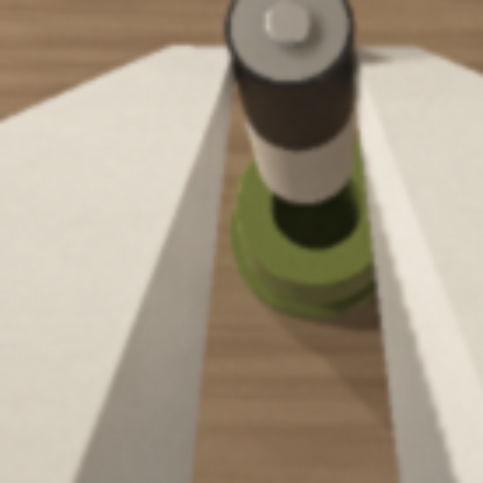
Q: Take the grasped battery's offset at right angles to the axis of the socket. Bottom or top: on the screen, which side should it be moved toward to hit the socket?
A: top
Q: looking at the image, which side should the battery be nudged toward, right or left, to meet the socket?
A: right
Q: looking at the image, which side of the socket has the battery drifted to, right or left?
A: left
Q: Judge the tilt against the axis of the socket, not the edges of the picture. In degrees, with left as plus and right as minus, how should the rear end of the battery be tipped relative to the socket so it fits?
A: -3°
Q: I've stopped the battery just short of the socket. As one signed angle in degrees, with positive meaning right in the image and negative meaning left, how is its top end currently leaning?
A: -3°
